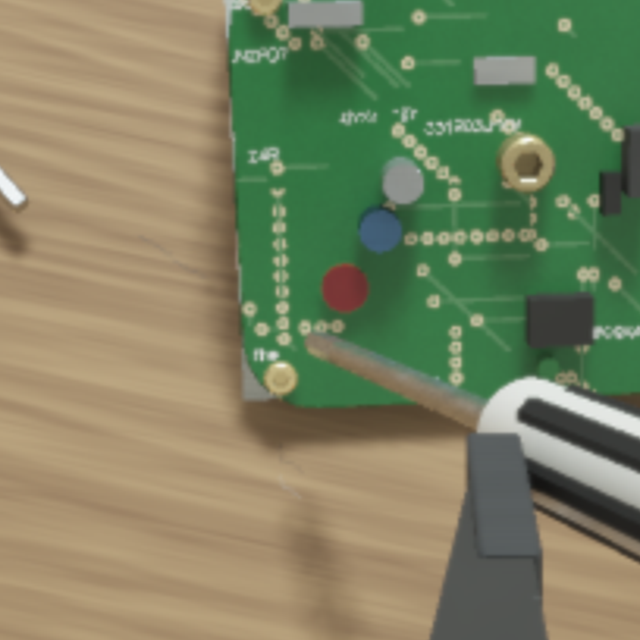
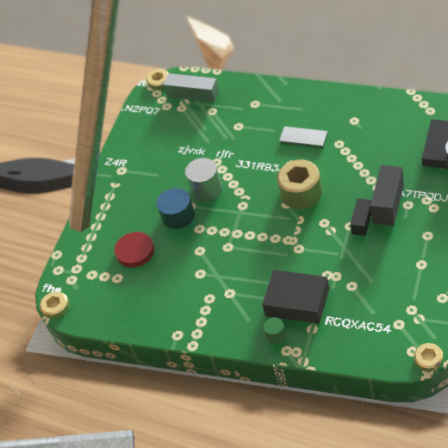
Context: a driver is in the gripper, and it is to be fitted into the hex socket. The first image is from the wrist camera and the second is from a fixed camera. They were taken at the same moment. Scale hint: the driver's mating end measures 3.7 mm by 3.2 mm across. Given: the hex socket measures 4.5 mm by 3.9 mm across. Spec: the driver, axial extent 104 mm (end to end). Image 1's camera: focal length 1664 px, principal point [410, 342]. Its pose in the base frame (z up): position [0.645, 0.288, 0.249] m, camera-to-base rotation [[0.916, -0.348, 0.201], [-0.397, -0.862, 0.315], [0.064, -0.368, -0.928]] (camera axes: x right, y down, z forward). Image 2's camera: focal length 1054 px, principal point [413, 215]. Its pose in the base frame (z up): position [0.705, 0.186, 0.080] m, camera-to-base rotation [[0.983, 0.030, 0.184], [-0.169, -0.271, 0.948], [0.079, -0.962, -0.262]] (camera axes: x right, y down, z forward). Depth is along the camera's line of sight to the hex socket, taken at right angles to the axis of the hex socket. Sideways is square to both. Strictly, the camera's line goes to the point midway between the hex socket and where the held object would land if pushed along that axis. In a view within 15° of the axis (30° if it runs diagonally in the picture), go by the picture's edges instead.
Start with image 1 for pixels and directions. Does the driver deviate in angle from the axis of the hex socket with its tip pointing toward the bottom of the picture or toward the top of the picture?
Down
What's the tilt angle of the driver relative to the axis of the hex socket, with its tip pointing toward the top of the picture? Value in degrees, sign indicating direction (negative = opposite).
-5
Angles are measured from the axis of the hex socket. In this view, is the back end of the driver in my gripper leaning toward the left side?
No
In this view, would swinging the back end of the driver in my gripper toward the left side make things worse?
No
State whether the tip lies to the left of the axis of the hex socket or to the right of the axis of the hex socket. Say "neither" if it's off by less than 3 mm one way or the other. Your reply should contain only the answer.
Left
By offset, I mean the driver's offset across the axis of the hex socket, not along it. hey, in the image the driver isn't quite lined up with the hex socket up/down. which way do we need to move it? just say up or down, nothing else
up
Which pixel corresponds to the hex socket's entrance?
[528, 166]
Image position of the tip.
[314, 341]
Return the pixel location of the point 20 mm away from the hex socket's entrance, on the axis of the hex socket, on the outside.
[552, 191]
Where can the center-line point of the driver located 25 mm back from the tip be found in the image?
[384, 372]
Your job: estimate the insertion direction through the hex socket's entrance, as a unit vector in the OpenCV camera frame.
[-0.09, -0.28, 0.96]
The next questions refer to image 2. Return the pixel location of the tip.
[79, 224]
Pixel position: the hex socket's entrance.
[297, 174]
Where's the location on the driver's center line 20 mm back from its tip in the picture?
[87, 149]
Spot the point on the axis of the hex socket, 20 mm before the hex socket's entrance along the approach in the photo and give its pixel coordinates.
[283, 100]
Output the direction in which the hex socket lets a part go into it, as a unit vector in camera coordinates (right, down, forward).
[0.04, 0.61, 0.79]
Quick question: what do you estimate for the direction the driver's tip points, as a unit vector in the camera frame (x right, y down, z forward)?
[-0.30, 0.60, 0.74]
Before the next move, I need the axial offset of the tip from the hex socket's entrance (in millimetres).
8.1
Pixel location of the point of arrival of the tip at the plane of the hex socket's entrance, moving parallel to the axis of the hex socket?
[92, 251]
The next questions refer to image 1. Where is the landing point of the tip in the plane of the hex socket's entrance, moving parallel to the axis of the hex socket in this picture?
[312, 326]
